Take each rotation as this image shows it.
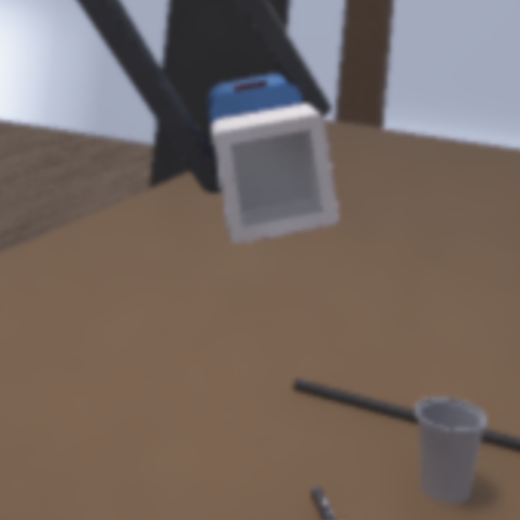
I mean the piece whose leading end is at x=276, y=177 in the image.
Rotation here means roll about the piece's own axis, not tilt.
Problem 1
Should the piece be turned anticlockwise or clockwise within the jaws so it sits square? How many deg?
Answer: anticlockwise, 26°
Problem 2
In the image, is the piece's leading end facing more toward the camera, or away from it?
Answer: toward
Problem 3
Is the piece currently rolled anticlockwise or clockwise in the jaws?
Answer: clockwise
